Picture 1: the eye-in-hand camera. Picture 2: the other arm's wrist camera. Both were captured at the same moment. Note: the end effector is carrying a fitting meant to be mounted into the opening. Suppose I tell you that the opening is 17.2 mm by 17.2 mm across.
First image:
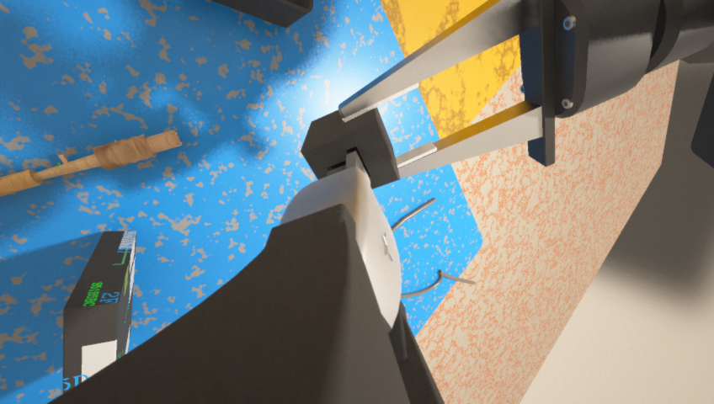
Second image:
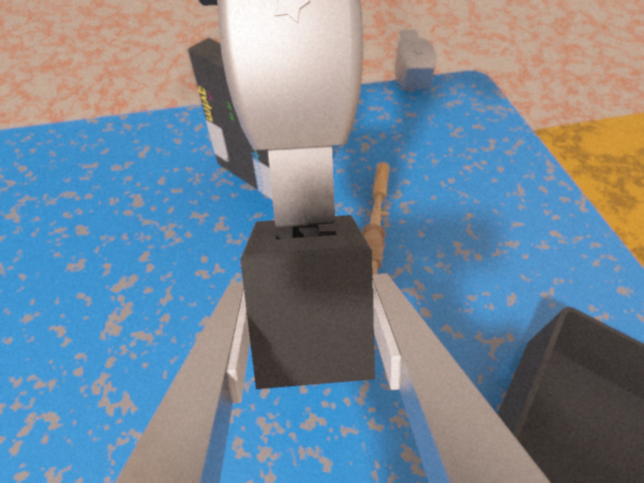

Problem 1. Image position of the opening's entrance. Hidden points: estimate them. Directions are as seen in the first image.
[347, 168]
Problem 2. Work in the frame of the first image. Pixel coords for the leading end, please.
[346, 171]
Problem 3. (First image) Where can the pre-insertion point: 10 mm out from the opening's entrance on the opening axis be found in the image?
[346, 179]
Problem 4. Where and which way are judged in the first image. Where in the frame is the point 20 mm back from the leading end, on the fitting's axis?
[345, 196]
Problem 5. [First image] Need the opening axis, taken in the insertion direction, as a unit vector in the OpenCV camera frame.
[0.00, -0.60, 0.80]
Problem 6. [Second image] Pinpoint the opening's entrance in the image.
[305, 229]
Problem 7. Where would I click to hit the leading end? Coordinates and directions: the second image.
[305, 219]
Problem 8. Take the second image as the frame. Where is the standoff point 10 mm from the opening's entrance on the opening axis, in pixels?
[303, 196]
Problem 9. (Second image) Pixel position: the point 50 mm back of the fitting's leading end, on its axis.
[291, 34]
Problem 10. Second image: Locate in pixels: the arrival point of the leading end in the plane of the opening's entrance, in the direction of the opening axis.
[305, 229]
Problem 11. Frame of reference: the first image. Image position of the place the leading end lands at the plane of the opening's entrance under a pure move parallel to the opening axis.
[347, 168]
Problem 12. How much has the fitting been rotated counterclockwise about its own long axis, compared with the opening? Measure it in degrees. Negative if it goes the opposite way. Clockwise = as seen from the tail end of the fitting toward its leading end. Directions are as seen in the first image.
0
